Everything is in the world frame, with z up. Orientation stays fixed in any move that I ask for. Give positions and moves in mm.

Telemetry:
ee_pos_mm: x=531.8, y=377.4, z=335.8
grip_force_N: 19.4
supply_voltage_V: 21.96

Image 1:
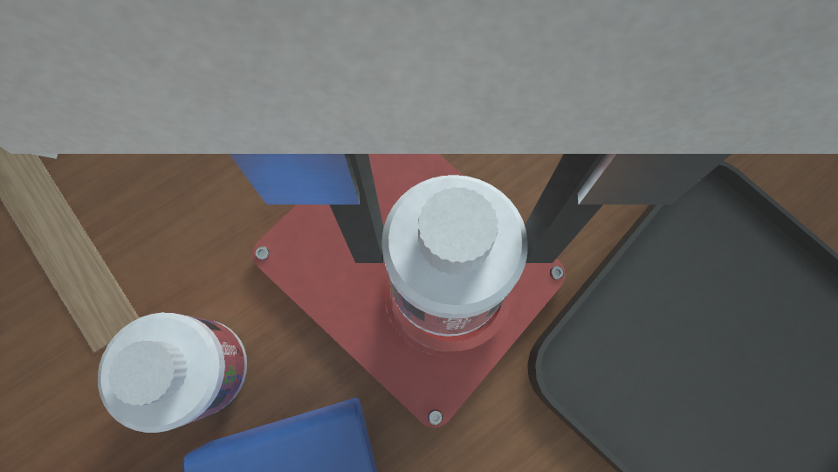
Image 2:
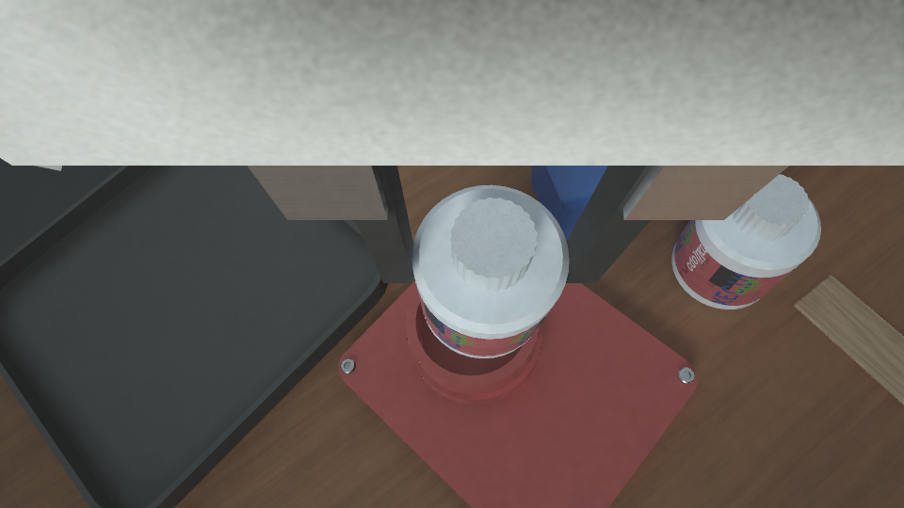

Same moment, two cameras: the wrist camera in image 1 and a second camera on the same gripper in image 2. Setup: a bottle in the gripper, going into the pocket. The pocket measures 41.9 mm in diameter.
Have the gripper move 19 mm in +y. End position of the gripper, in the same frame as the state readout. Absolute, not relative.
x=531.8, y=396.4, z=335.8
